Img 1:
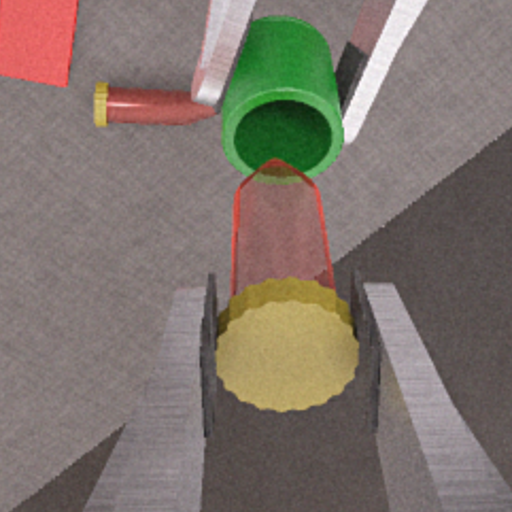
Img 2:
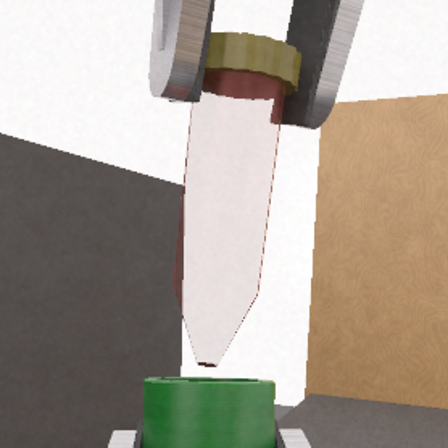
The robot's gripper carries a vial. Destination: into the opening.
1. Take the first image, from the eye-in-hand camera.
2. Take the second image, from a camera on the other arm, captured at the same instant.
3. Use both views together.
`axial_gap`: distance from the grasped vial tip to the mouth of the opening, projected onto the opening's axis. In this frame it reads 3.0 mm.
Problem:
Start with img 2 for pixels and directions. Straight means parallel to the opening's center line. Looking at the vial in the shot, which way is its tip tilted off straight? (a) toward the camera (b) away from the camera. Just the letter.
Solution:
b

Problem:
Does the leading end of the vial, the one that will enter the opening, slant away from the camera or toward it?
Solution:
away

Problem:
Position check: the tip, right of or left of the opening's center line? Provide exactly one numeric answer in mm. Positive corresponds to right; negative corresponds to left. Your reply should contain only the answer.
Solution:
-1

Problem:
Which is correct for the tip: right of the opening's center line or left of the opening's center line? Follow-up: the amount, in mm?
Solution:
Left, 1 mm

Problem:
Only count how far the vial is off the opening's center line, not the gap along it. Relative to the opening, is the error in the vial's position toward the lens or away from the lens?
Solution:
Away from the lens

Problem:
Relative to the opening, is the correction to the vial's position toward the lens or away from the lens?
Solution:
Toward the lens

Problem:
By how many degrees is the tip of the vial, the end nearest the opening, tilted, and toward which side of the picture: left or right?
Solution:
5.7° to the left
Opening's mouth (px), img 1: (283, 139)
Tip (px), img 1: (275, 167)
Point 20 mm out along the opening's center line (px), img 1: (287, 199)
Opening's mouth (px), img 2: (209, 379)
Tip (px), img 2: (207, 364)
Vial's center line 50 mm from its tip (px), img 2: (234, 129)
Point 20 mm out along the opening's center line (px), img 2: (210, 285)
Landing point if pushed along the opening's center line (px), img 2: (206, 378)
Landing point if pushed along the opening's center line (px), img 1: (274, 159)

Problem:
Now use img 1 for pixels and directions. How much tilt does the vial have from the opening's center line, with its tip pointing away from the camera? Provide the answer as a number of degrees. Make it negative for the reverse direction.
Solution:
12.3

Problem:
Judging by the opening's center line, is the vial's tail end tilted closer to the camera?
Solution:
Yes
